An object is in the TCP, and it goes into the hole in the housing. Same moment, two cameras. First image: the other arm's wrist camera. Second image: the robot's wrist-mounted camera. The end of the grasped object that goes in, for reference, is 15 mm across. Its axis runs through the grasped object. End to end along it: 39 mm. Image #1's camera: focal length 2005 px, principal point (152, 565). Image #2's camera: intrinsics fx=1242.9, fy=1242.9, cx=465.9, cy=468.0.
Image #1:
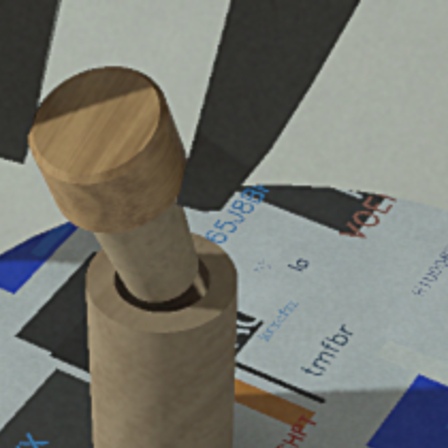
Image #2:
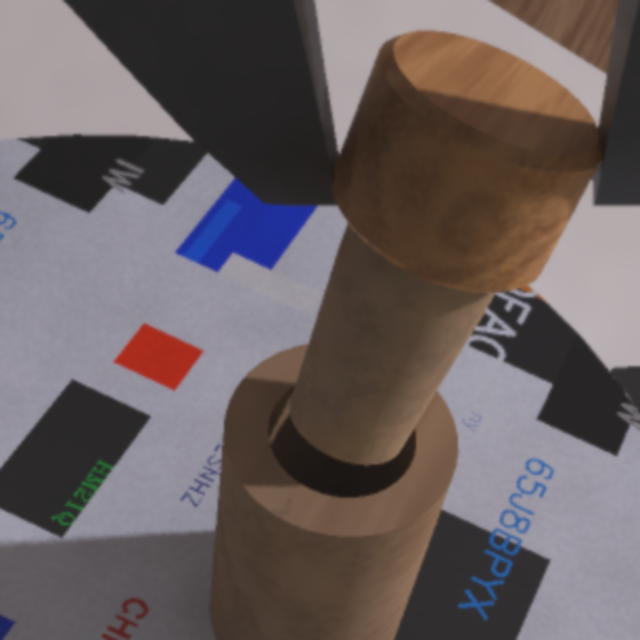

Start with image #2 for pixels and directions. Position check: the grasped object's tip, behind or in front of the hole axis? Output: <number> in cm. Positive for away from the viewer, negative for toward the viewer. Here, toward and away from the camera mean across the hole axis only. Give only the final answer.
0.01
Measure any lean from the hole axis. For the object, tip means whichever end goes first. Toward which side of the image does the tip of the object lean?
Left
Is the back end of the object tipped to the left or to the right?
right
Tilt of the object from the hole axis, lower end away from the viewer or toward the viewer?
Toward
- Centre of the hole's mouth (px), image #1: (162, 279)
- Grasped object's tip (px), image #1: (161, 269)
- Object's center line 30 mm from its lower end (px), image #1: (111, 156)
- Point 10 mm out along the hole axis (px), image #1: (161, 232)
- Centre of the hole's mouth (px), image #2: (343, 434)
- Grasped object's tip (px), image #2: (347, 422)
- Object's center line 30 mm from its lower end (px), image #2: (458, 177)
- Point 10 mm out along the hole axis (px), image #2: (355, 376)
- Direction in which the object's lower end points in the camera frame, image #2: [-0.39, 0.70, 0.60]
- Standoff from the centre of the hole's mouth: 0.22 cm
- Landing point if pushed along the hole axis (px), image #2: (344, 434)
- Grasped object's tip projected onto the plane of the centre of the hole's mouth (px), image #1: (161, 279)
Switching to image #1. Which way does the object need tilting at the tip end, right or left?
Left
